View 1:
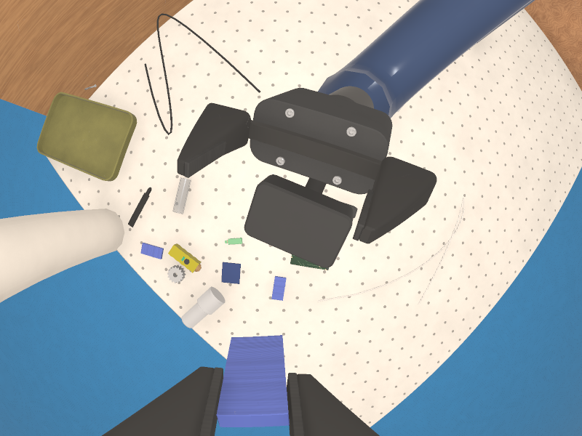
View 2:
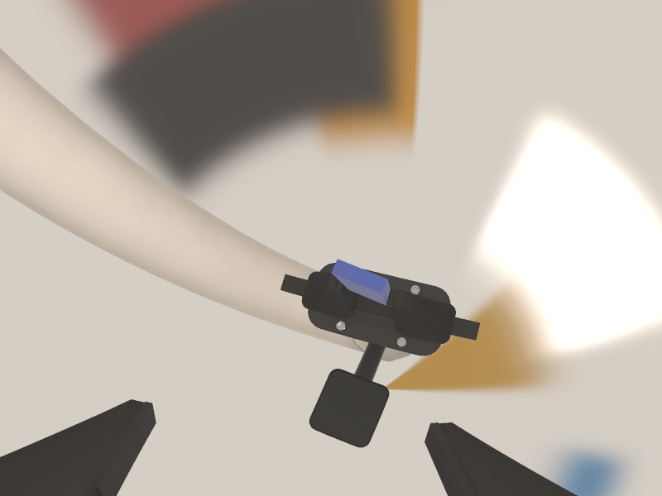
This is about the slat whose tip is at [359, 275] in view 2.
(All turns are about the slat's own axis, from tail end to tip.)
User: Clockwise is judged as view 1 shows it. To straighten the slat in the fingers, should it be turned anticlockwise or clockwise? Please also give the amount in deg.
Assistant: clockwise, 8.4 deg
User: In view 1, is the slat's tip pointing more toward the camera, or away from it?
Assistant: away
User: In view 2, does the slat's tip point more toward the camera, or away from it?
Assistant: toward
